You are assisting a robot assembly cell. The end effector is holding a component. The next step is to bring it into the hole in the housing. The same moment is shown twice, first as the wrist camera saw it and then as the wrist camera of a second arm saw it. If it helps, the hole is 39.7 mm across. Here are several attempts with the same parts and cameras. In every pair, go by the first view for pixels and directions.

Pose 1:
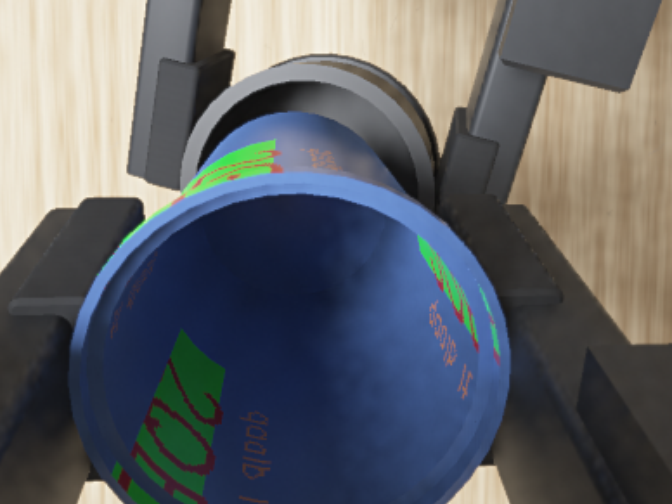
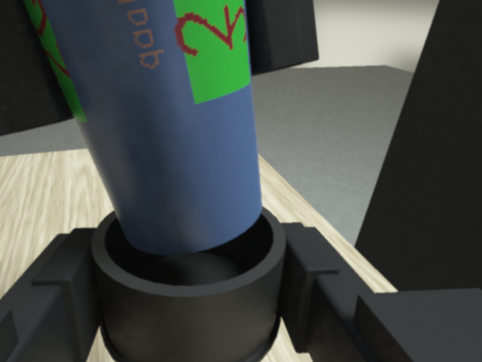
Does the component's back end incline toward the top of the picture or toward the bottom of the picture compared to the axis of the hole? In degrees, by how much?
4° down
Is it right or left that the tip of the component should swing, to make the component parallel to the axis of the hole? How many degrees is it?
11° right

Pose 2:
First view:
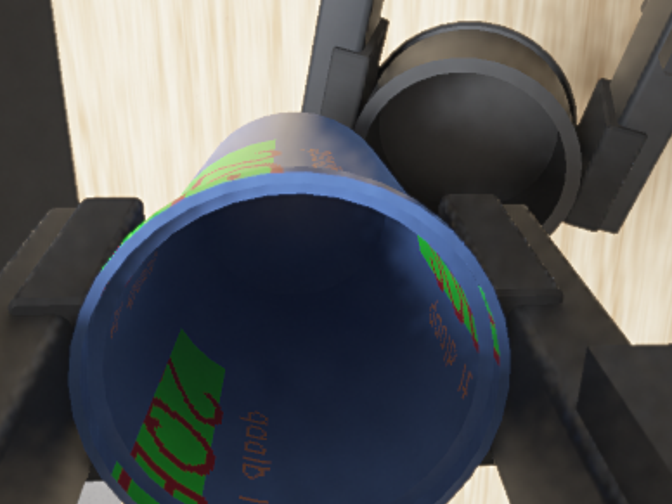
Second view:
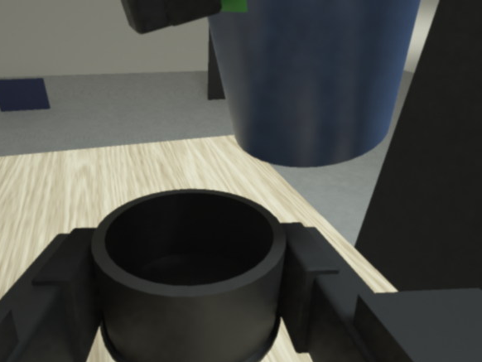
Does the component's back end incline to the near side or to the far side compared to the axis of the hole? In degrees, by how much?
15° to the near side
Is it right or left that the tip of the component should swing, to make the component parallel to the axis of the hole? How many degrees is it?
12° right

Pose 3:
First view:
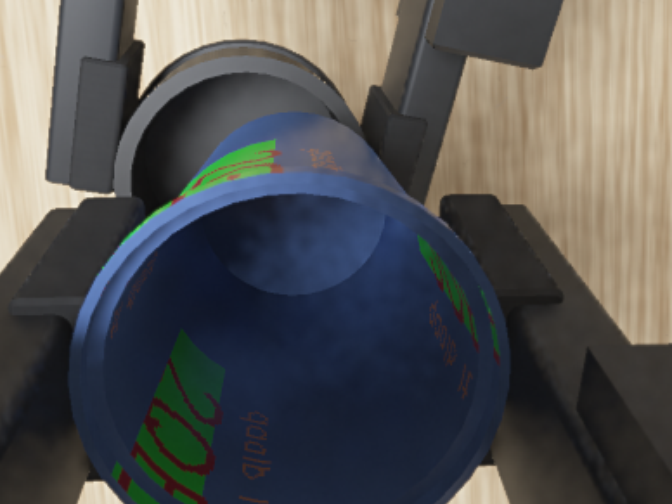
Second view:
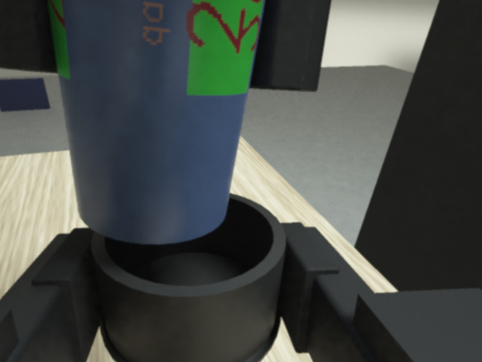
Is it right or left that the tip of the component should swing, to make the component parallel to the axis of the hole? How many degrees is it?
5° left

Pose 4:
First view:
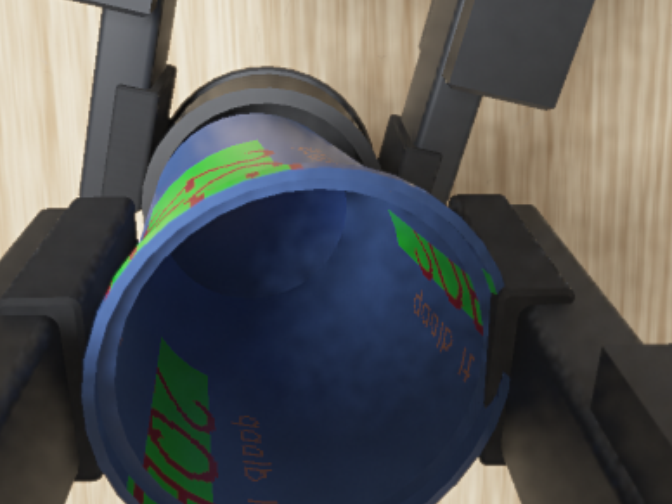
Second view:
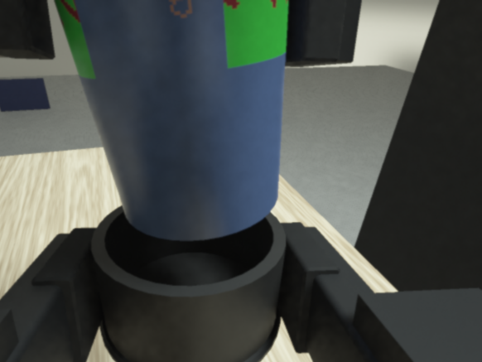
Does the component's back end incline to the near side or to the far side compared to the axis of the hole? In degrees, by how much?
1° to the near side
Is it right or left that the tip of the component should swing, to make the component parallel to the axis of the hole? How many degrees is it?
7° right

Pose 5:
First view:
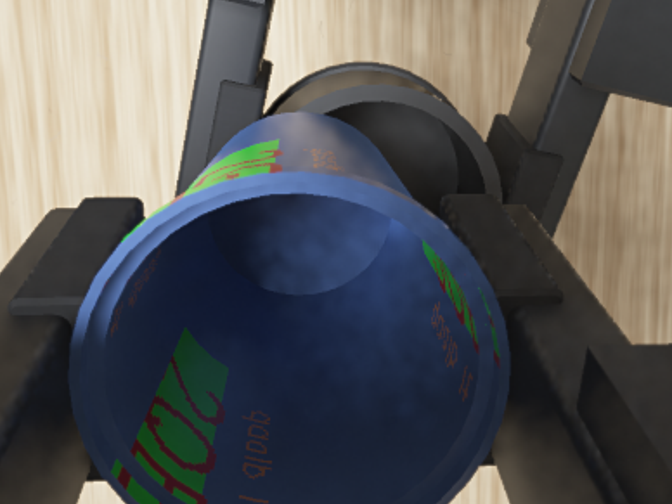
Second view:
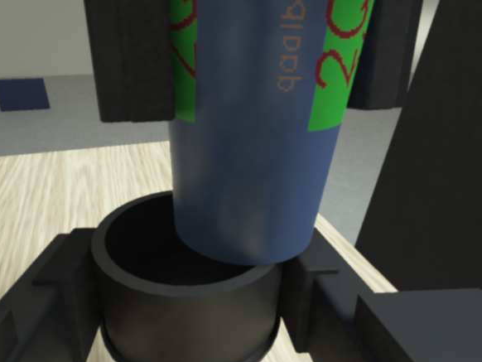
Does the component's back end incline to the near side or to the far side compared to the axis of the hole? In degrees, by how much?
0°
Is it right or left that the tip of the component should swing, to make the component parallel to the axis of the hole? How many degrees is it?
1° left

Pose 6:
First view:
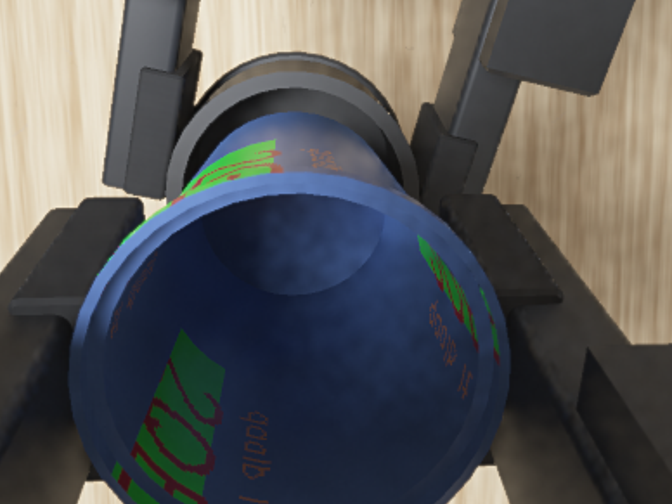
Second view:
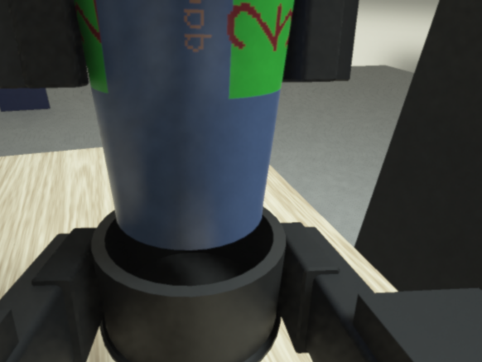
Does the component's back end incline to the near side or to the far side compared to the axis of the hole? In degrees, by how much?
0°
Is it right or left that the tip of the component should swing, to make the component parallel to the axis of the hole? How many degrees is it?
0°
